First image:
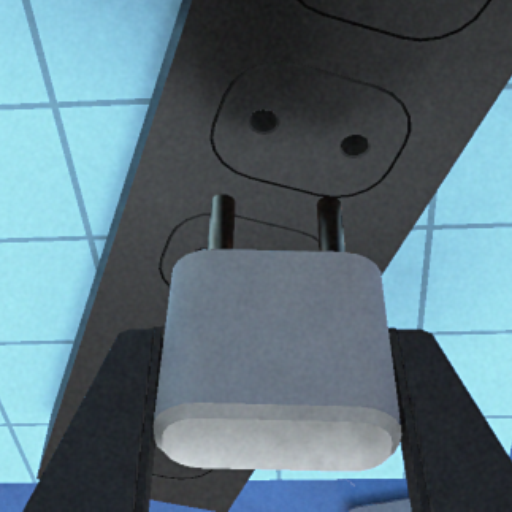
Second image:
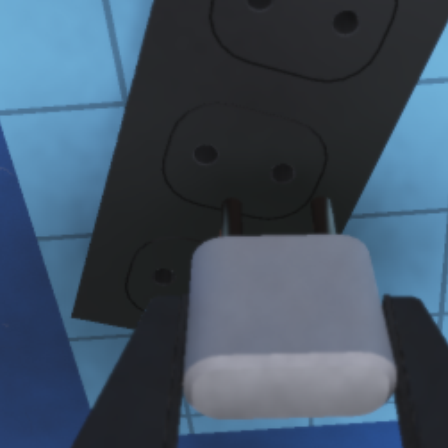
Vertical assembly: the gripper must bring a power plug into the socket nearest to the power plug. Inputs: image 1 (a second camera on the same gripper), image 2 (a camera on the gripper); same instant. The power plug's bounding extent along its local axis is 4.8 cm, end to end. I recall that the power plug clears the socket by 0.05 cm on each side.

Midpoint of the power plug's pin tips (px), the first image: x=276, y=201
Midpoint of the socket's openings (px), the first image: x=309, y=134
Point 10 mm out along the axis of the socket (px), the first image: x=311, y=168
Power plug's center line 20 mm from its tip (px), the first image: x=276, y=287
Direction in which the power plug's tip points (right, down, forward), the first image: [0.03, -0.63, 0.77]
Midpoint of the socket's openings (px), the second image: x=244, y=164
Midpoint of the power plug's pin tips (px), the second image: x=276, y=203
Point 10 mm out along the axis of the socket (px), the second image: x=245, y=190
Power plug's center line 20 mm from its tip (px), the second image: x=281, y=269
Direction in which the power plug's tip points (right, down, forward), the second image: [-0.03, -0.54, 0.84]
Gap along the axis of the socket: 17.0 mm
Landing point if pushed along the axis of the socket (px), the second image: x=272, y=157
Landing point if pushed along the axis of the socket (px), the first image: x=275, y=141
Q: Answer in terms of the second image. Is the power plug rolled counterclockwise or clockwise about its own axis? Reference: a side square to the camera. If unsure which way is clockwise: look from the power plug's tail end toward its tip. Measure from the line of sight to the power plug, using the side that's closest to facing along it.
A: Clockwise
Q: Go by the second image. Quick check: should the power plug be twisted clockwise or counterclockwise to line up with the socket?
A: clockwise
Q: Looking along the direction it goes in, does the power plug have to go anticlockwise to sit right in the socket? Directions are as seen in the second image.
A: No
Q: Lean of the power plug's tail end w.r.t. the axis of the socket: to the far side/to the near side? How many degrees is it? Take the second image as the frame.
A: 0 degrees
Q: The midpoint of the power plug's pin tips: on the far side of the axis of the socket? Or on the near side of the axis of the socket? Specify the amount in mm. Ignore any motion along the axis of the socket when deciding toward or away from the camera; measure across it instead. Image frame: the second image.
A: 1.6 mm to the near side
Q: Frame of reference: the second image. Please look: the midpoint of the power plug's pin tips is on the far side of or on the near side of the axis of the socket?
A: Near side
